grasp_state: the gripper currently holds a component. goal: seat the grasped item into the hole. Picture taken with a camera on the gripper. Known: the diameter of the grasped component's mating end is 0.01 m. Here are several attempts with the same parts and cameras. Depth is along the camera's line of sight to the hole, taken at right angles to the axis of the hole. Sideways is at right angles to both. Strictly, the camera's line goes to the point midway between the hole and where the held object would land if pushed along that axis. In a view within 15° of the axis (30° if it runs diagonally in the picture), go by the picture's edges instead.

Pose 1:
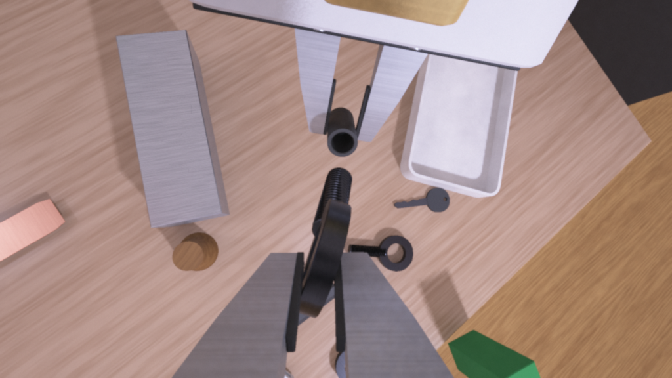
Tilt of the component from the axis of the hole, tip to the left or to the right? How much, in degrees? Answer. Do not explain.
right, 8.3 degrees
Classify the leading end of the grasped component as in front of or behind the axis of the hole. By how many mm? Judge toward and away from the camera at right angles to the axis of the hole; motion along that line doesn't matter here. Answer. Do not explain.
behind, 0.6 mm
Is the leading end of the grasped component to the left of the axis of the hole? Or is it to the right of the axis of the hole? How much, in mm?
left, 2.3 mm
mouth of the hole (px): [342, 143]
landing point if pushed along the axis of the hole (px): [337, 144]

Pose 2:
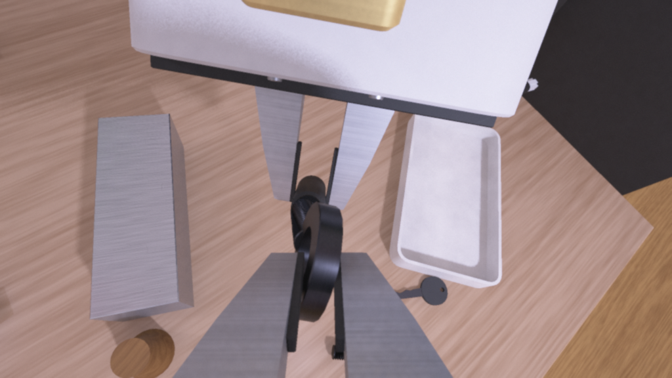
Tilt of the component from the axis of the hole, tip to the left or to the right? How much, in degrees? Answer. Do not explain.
left, 7.8 degrees
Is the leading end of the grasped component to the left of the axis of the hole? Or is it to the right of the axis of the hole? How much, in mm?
left, 1.9 mm
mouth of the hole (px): [308, 207]
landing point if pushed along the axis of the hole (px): [303, 207]

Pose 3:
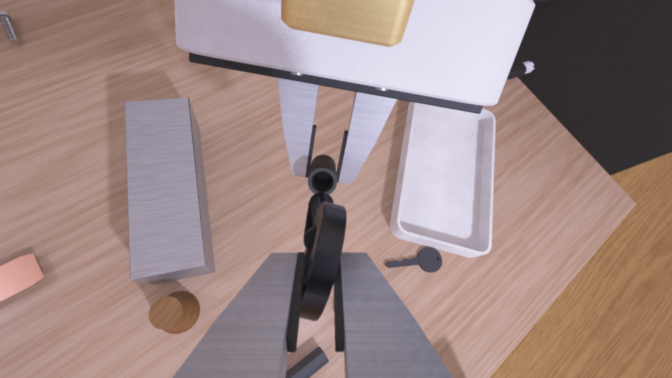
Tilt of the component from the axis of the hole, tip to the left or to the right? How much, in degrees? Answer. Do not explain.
0.0 degrees
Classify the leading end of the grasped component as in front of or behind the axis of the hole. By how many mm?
0.0 mm
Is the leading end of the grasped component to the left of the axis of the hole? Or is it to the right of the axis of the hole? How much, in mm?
0.0 mm
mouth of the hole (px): [322, 182]
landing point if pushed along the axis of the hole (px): [322, 182]

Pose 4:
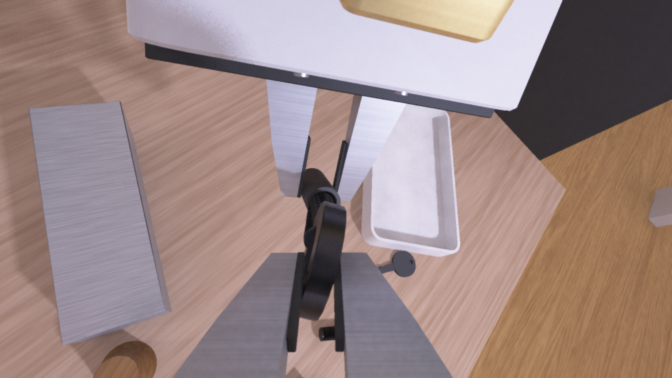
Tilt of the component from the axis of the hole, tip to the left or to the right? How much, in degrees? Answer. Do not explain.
right, 10.8 degrees
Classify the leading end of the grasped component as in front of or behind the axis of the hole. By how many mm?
in front, 1.2 mm
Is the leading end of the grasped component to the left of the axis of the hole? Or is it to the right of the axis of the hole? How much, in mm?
left, 0.8 mm
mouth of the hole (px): [323, 203]
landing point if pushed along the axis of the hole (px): [320, 202]

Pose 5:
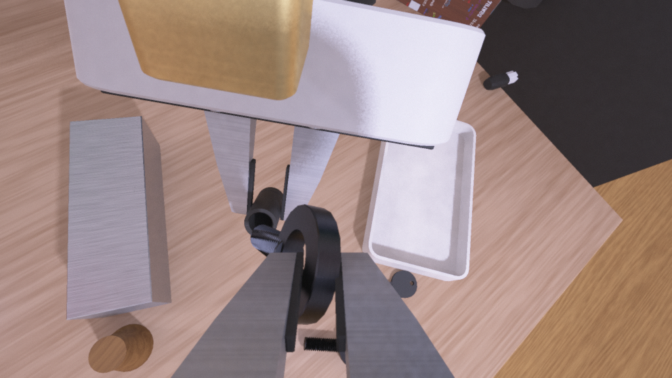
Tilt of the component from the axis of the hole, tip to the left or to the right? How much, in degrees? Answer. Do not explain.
left, 16.6 degrees
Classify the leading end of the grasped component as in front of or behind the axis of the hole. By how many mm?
in front, 2.0 mm
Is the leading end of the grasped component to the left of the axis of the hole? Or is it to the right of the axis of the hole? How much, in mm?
right, 2.8 mm
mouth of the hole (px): [260, 223]
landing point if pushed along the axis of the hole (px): [268, 222]

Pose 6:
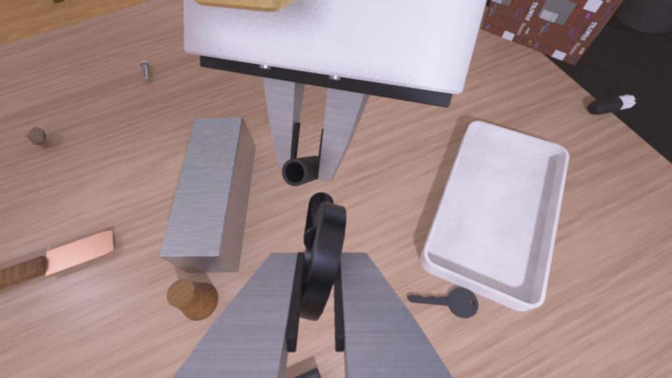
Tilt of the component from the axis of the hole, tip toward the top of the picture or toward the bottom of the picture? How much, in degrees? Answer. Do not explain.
up, 15.7 degrees
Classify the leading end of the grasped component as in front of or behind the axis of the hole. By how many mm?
in front, 20.9 mm
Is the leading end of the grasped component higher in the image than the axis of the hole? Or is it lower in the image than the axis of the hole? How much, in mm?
lower, 16.8 mm
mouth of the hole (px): [294, 172]
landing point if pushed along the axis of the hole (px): [343, 191]

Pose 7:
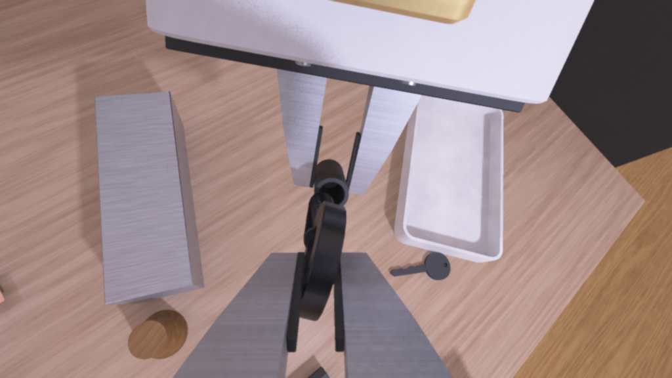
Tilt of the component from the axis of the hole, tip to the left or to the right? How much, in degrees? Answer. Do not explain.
right, 1.9 degrees
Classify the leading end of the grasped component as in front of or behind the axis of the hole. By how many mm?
behind, 2.5 mm
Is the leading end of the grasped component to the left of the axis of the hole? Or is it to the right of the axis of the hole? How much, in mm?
left, 4.3 mm
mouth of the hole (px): [331, 194]
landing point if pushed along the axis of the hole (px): [321, 201]

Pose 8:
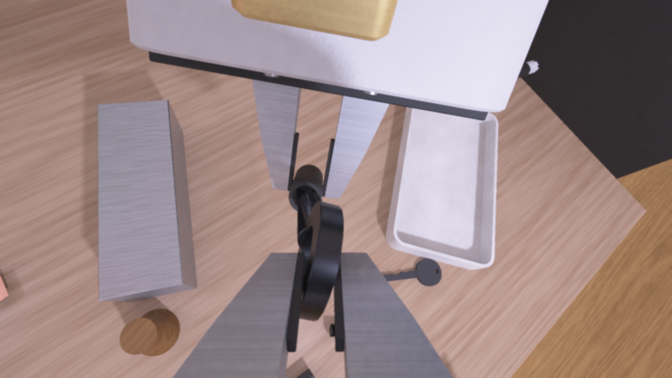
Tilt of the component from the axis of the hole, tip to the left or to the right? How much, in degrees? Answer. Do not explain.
left, 4.6 degrees
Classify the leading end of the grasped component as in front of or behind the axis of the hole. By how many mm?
in front, 1.3 mm
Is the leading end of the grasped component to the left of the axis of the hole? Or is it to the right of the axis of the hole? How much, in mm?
right, 2.3 mm
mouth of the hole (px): [305, 197]
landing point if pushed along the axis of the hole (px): [311, 195]
